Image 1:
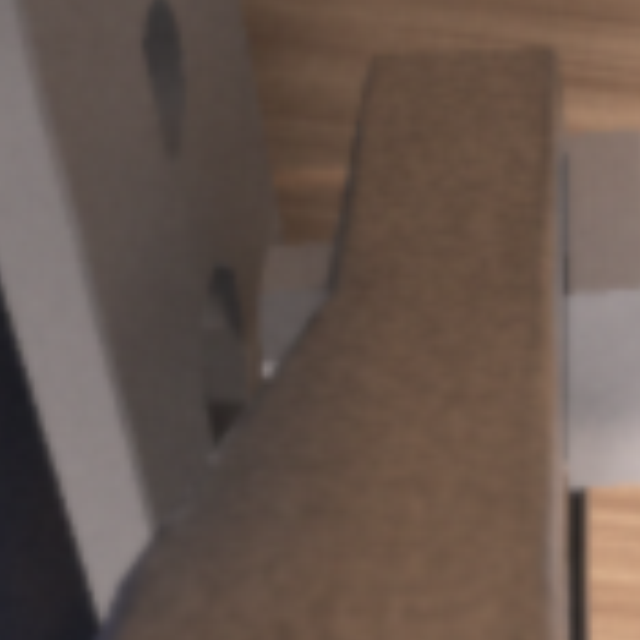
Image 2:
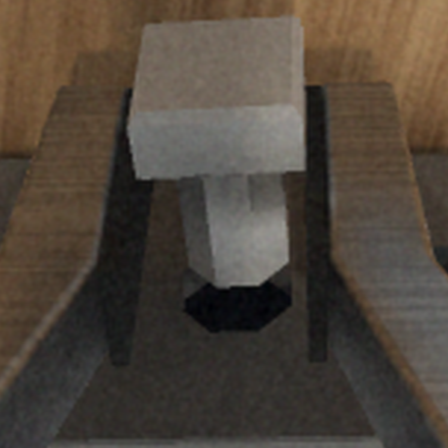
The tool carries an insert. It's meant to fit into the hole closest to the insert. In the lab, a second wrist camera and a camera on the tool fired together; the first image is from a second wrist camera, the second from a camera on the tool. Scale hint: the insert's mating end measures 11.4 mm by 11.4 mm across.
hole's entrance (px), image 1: [224, 359]
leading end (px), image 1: [279, 332]
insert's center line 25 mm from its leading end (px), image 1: [636, 303]
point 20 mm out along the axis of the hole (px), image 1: [516, 345]
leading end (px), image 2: [239, 249]
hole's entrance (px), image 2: [236, 288]
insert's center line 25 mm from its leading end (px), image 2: [219, 79]
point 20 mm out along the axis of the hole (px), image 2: [229, 158]
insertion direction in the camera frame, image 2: [0.00, 0.82, 0.57]
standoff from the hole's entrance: 3.3 mm
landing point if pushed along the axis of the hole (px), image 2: [240, 269]
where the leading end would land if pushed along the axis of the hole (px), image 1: [232, 334]

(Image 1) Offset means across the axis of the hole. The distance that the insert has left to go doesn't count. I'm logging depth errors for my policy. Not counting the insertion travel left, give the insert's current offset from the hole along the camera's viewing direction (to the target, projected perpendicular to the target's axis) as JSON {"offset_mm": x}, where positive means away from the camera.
{"offset_mm": 2.5}

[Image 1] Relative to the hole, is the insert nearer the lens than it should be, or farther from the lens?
Farther

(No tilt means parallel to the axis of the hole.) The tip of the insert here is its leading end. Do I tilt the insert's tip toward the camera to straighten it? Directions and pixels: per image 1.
Yes.

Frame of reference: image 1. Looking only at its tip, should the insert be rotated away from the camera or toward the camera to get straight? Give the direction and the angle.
Toward the camera, 2°

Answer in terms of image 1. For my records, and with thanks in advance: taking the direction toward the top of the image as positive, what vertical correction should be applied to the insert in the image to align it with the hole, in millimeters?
-1.7 mm

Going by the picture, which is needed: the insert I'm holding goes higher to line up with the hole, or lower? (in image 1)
lower
